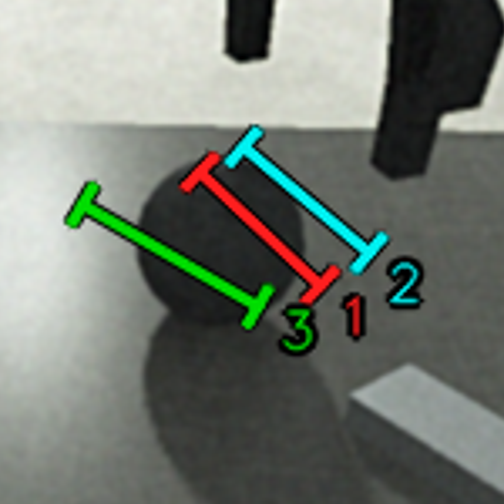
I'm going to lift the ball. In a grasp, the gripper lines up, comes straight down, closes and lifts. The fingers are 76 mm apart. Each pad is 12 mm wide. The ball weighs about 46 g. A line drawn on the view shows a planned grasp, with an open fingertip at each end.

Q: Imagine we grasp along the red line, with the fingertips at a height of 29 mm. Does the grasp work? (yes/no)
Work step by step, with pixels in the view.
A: Open fingertips: (199, 172) and (320, 285)
Way in: clear.
The fingers overlap it by 22 mm from their tips.
Width at the pads: 49 mm
Once gripped, the pads press on it about 15° from head-on.
Weight: about 46 g
Center of mass: (219, 241), 13 mm horizontally from the middle of where it's gripped
The pads can hold that.
Answer: yes
